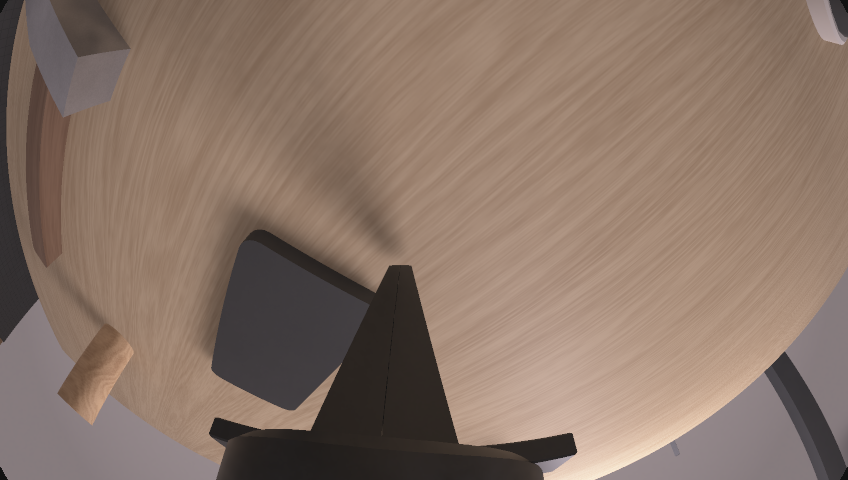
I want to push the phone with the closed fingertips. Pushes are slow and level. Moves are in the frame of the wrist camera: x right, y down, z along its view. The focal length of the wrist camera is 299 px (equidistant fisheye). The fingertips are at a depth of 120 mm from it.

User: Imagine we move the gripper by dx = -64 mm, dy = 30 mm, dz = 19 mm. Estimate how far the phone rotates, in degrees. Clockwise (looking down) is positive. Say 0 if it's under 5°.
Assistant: -8

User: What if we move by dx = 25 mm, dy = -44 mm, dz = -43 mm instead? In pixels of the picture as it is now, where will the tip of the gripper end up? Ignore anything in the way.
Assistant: (480, 123)

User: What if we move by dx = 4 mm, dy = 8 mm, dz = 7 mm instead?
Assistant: (410, 286)

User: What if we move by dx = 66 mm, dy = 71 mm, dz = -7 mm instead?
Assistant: (546, 417)
